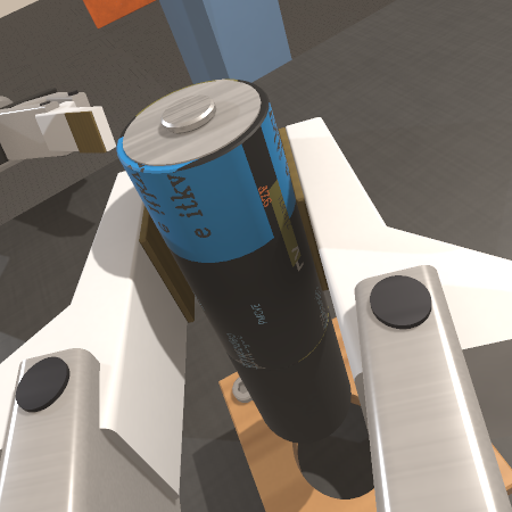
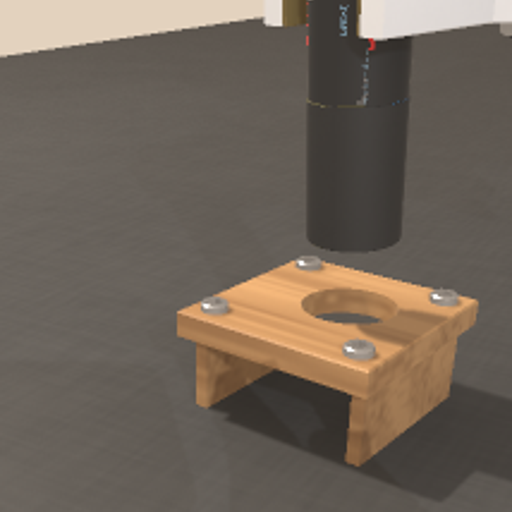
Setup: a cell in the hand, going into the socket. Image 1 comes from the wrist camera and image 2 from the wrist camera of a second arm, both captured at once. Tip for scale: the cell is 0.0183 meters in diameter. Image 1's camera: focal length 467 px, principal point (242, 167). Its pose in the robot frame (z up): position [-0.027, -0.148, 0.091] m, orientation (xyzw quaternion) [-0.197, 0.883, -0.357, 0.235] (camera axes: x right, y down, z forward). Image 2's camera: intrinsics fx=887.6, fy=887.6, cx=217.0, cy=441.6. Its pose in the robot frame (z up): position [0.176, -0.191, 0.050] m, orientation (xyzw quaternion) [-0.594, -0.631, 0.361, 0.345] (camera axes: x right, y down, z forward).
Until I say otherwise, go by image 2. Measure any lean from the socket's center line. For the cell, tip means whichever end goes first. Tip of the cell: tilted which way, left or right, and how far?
3.0° to the right
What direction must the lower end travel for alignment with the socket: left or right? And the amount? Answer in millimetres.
Right, 0.3 mm
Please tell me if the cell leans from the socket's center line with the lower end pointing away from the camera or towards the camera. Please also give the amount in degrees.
Away, 2.5°
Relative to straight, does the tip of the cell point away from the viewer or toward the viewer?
away
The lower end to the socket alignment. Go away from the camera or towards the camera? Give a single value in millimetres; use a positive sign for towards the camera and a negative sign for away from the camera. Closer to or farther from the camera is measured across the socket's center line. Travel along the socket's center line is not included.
-5.6
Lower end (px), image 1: (303, 393)
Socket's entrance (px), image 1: (340, 441)
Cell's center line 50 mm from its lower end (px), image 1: (229, 211)
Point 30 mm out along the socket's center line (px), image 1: (315, 379)
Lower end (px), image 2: (353, 237)
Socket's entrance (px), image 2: (349, 305)
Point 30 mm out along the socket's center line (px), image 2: (362, 158)
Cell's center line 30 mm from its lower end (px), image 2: (358, 72)
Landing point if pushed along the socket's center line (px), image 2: (346, 315)
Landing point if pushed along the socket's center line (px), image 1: (318, 424)
